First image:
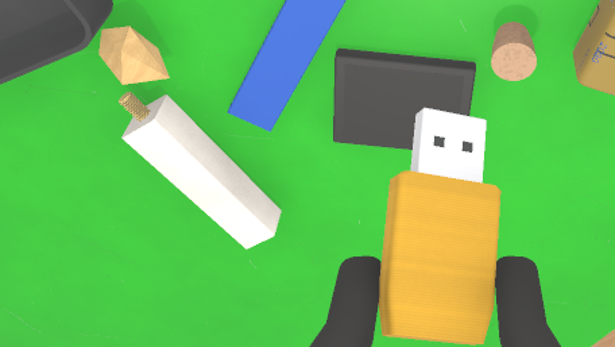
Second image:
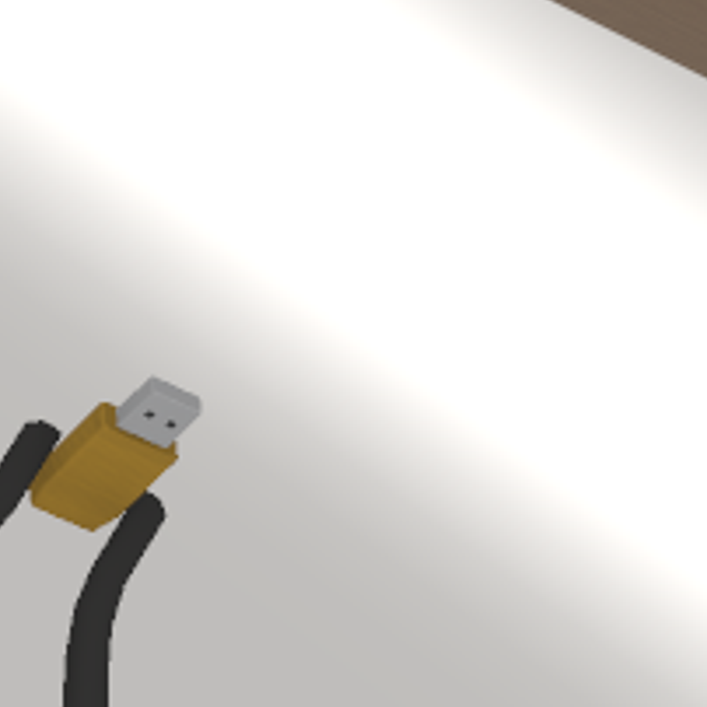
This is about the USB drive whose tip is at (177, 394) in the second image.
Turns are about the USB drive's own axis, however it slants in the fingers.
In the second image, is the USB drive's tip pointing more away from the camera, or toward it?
Toward
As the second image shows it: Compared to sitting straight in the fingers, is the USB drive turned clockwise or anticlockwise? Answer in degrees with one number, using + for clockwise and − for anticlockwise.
-22
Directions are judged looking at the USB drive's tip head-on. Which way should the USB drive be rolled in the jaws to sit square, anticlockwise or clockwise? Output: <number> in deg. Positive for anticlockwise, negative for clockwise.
-22
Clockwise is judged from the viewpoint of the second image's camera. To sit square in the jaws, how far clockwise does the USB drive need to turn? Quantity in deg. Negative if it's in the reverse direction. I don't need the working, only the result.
22
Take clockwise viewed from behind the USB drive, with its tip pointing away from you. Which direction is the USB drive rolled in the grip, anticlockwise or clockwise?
Clockwise
